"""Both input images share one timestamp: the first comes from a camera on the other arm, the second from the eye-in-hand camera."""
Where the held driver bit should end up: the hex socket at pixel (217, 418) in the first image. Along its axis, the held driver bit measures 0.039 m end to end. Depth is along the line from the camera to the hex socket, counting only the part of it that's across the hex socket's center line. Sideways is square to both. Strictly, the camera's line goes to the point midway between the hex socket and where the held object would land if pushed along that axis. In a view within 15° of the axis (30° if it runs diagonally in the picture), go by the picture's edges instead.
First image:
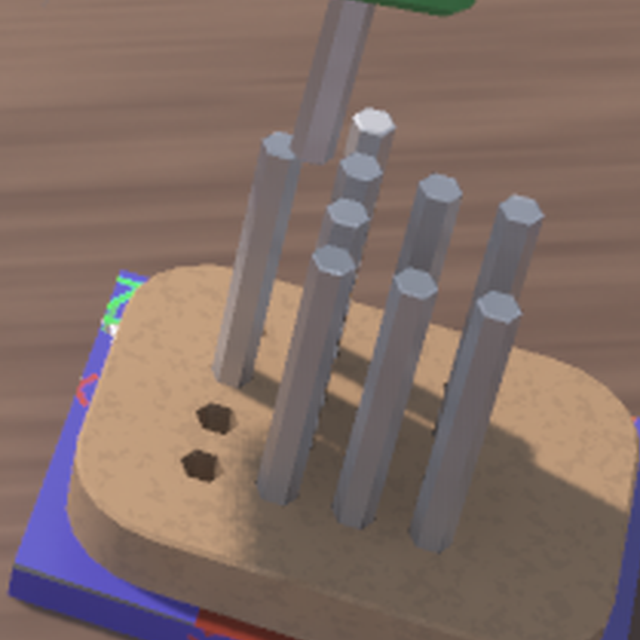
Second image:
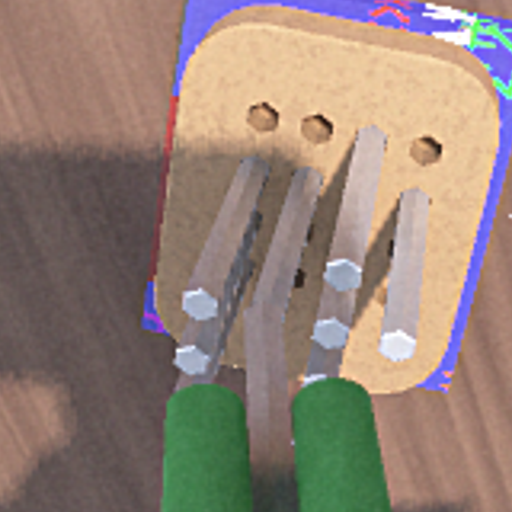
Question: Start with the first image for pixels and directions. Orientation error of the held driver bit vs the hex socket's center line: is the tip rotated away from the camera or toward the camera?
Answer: Toward
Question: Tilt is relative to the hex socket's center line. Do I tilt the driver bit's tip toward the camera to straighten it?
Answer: No.
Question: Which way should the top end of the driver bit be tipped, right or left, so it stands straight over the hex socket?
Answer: It should be tipped left.
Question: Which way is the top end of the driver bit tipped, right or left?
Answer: It's tipped right.
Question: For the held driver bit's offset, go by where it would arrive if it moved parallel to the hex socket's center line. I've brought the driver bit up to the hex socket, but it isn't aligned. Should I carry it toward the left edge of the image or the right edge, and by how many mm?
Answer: The left edge, 3.1 mm
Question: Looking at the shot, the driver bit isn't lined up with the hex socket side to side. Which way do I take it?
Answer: Left
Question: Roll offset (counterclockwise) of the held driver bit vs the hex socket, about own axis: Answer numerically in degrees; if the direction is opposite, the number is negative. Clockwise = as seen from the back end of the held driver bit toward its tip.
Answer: 10.5
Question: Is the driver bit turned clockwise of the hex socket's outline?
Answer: No.
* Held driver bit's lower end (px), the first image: [310, 155]
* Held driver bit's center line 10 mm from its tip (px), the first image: [334, 68]
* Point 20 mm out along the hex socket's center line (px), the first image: [247, 286]
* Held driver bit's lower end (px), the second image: [262, 316]
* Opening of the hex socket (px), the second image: [317, 129]
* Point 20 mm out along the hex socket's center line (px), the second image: [294, 201]
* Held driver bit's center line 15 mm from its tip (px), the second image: [269, 412]
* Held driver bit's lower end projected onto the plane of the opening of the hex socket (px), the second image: [314, 150]
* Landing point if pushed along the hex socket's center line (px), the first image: [246, 426]
